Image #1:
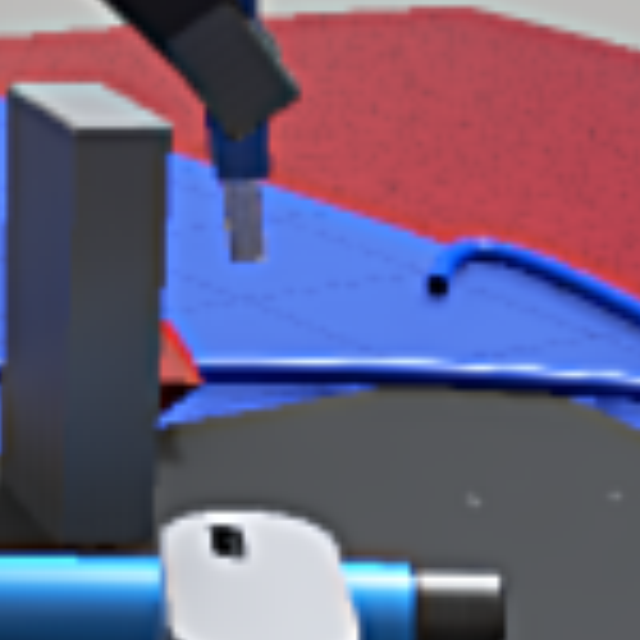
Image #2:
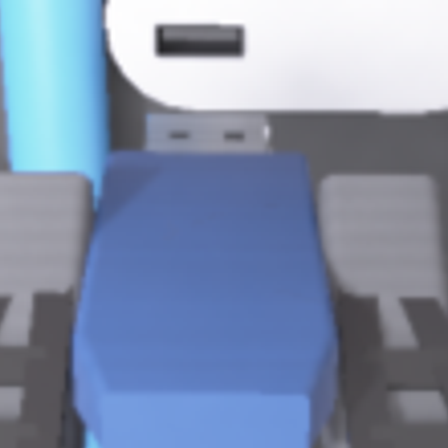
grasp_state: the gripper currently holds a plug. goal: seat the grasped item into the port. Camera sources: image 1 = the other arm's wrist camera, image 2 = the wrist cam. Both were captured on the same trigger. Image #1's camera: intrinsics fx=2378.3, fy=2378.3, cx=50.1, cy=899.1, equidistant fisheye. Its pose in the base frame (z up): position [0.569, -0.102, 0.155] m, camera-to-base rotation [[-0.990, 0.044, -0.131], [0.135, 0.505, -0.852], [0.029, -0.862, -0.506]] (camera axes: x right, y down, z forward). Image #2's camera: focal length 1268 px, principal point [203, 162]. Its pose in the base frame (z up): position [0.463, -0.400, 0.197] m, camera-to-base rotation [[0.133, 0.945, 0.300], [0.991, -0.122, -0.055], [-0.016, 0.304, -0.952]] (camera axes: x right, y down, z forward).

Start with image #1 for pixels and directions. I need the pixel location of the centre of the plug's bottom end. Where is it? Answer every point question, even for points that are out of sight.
[245, 251]
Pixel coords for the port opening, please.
[228, 542]
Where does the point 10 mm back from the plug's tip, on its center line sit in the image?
[240, 179]
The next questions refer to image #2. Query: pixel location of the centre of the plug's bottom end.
[206, 133]
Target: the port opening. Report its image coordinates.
[199, 41]
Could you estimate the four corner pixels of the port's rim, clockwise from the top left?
[153, 22], [245, 23], [245, 59], [153, 58]
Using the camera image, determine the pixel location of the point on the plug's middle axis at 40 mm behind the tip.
[205, 354]
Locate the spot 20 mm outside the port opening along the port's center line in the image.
[196, 76]
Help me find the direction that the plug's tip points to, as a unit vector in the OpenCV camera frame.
[0.01, -0.42, 0.91]
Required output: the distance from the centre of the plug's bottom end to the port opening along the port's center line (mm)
43 mm
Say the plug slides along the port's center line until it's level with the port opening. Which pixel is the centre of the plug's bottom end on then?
[211, 42]
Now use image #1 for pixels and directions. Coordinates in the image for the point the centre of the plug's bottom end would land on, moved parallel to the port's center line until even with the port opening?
[227, 546]
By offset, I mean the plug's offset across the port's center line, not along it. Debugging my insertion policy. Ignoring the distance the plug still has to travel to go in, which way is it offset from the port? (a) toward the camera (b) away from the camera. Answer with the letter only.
a
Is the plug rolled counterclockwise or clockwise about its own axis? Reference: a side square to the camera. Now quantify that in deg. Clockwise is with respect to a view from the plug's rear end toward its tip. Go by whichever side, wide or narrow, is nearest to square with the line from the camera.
Hard to tell from this view: probably between 27 deg clockwise and 7 deg counterclockwise. A closer look or another angle would help.
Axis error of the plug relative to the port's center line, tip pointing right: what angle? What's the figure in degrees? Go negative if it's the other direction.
+7
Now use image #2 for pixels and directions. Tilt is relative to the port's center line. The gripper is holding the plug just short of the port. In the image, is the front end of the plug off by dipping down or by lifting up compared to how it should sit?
up
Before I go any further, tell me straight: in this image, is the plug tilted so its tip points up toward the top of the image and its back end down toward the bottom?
Yes
